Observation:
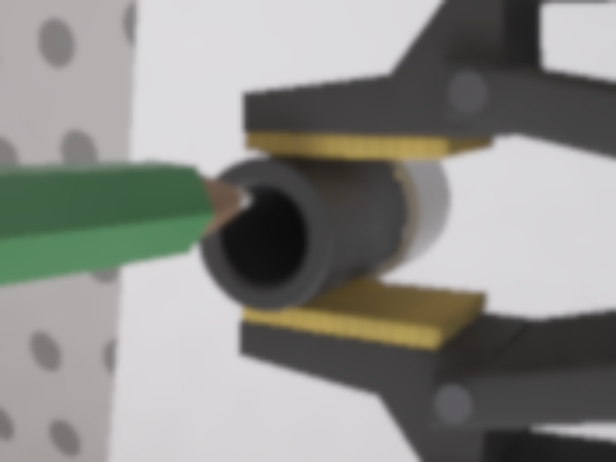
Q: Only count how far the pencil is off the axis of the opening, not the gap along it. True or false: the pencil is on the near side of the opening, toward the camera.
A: True
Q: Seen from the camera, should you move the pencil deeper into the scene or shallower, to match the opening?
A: Deeper
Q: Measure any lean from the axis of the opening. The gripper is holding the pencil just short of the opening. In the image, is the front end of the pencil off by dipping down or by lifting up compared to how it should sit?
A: down
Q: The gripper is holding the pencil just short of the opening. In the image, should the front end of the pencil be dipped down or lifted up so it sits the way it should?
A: up
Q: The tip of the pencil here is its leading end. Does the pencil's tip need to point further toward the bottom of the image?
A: No
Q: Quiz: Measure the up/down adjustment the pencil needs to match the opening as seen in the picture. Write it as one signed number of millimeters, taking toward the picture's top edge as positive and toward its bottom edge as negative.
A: -5 mm
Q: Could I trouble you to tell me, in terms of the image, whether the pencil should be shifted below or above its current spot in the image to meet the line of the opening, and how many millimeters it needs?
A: Below, 5 mm
